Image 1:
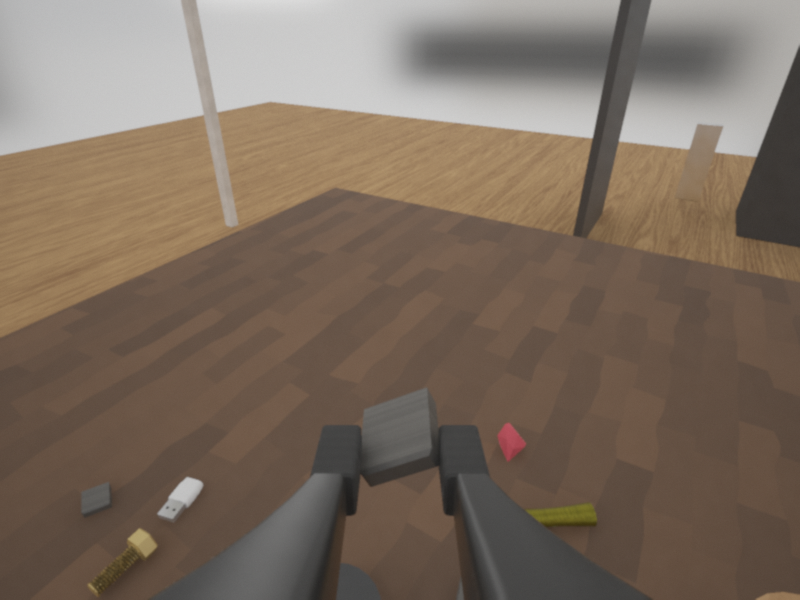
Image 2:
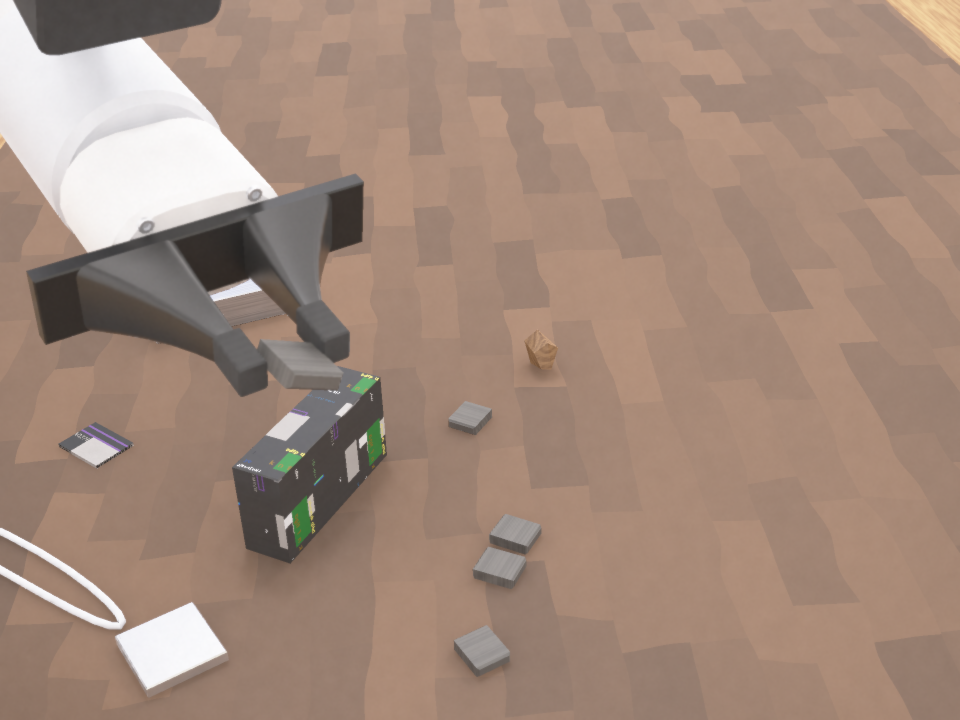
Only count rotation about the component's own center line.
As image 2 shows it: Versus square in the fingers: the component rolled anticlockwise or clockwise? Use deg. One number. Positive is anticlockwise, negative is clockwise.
-25

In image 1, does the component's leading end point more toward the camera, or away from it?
Away

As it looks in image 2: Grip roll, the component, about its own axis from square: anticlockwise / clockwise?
Clockwise

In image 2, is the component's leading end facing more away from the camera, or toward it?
Toward

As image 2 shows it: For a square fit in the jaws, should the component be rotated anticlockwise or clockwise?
Anticlockwise

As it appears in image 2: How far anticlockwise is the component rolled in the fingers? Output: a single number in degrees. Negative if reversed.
-25
